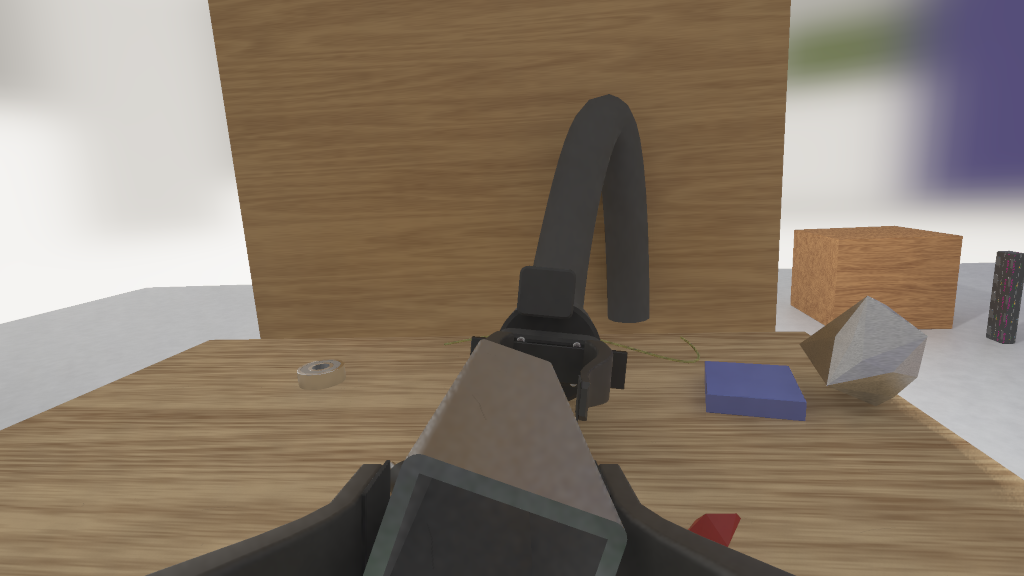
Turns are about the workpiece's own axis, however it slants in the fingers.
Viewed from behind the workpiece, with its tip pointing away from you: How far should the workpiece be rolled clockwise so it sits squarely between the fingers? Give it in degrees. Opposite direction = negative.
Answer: -19

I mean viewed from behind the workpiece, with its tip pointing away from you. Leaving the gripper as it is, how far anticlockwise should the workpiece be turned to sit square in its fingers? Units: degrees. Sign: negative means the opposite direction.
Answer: +19
